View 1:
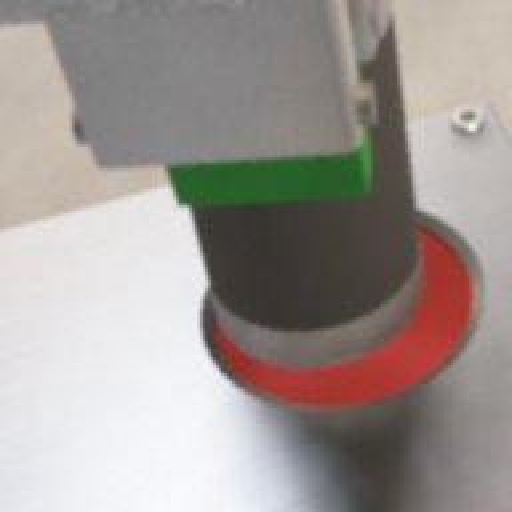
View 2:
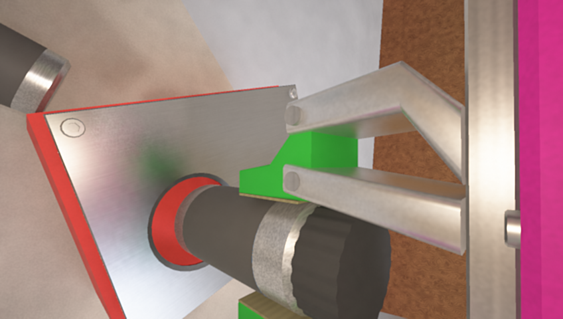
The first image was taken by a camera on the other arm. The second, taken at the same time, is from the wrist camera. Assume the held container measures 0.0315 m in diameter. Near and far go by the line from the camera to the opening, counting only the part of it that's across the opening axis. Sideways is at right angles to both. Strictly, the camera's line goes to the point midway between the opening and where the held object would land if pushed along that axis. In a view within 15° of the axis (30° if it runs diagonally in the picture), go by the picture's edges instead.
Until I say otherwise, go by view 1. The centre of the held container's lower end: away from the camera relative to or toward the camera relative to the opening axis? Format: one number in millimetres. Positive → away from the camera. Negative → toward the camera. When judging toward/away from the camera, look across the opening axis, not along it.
0

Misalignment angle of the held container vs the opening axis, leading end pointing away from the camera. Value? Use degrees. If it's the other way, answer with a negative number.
0.0

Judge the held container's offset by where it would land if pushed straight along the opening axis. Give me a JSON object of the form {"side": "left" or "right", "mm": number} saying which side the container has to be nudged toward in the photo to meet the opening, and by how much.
{"side": "right", "mm": 3}

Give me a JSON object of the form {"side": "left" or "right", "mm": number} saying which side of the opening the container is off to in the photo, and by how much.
{"side": "left", "mm": 3}
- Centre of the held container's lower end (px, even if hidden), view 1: (321, 296)
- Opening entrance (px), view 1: (342, 297)
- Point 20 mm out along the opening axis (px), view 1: (325, 200)
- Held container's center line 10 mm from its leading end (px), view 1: (313, 248)
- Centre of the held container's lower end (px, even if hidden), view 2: (207, 218)
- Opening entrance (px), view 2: (199, 220)
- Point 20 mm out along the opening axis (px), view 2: (224, 229)
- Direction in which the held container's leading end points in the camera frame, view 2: [-0.72, 0.01, 0.69]
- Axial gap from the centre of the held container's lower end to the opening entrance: 1 mm
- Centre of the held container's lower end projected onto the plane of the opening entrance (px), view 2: (205, 218)
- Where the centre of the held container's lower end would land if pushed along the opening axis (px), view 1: (323, 301)

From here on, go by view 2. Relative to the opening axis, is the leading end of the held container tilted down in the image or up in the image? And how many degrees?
0.0°
